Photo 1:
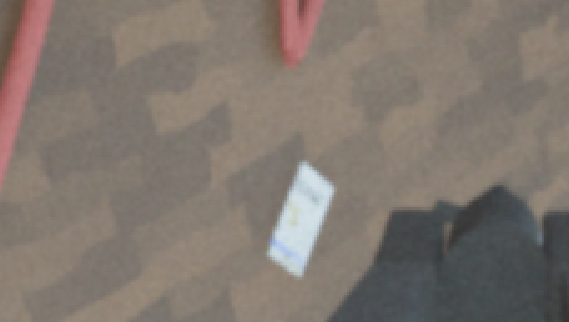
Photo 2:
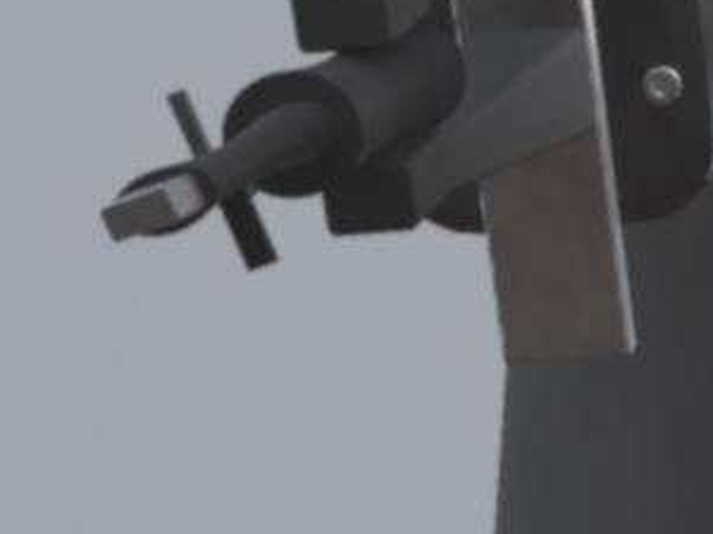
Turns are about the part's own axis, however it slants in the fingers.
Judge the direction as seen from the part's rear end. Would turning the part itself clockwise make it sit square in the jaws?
No

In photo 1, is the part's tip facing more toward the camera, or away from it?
Away

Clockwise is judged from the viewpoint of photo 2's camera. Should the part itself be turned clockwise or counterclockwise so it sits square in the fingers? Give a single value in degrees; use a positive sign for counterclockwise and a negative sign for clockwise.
-16
